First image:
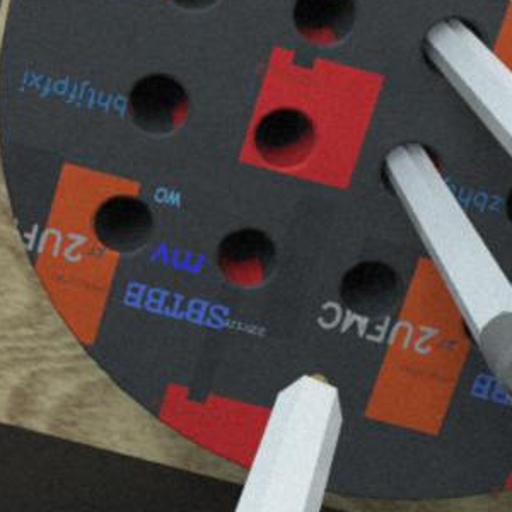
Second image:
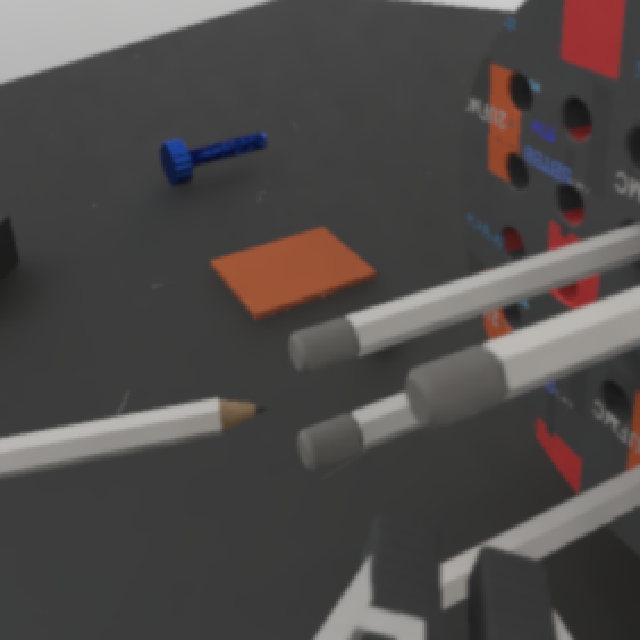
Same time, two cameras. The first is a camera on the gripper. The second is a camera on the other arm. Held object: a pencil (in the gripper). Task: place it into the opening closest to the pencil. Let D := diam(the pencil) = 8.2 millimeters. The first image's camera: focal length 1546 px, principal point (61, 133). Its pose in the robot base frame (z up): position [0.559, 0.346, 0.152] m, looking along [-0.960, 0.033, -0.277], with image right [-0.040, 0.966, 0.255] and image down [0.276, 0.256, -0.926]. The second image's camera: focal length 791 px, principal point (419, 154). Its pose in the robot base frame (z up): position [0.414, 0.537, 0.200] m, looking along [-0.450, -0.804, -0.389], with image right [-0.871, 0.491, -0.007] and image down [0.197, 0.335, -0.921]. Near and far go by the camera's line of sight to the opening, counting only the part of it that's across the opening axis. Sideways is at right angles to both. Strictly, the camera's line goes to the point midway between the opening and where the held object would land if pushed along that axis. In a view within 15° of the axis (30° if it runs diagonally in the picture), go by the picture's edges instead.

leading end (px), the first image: (319, 376)
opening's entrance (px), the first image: (285, 139)
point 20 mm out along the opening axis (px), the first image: (297, 173)
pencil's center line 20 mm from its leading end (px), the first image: (300, 437)
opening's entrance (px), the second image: (563, 282)
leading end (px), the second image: (266, 407)
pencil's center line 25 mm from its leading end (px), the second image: (153, 429)
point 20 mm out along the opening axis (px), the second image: (503, 303)
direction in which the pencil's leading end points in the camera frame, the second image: [0.96, -0.12, 0.25]
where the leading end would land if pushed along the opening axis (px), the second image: (557, 303)
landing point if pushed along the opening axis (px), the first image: (263, 176)
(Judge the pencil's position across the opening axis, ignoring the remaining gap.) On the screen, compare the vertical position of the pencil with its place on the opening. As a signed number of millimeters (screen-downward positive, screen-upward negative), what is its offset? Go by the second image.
+5 mm
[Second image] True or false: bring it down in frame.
False
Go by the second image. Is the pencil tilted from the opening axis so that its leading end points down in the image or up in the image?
down
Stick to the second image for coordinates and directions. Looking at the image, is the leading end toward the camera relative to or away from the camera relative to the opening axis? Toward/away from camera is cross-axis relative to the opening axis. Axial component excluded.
away
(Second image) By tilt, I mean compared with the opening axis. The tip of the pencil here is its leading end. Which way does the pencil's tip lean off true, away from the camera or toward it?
Toward
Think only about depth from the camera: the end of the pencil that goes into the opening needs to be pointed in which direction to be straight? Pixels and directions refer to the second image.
Away from the camera
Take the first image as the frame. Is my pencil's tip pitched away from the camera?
Yes.
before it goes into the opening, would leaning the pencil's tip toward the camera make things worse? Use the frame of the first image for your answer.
no
